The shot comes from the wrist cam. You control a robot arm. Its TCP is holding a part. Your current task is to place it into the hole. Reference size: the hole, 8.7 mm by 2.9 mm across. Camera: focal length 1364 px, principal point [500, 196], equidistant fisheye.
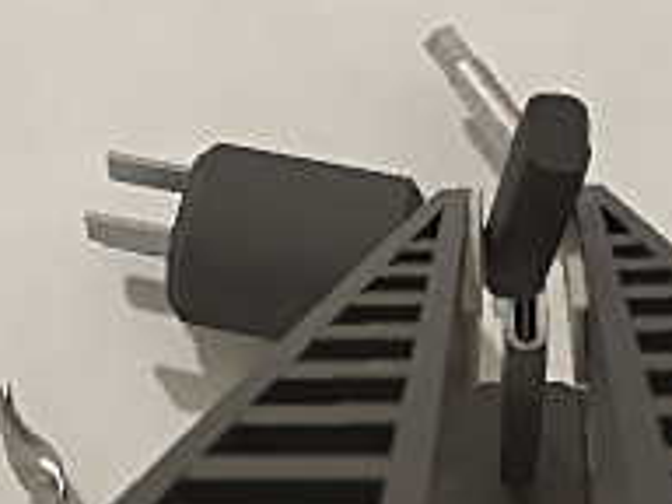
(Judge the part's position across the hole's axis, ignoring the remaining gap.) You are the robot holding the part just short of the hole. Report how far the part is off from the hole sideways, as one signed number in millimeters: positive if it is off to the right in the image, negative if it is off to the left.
-3.2 mm
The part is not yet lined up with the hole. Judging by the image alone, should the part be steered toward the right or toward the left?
Toward the right
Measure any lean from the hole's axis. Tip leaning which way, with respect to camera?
Away from the camera.
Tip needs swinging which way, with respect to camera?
Toward the camera.
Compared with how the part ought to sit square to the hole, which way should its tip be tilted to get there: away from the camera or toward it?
Toward it
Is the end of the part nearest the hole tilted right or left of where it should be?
left
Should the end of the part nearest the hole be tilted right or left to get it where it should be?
right
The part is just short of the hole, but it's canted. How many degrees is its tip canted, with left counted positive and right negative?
+9°
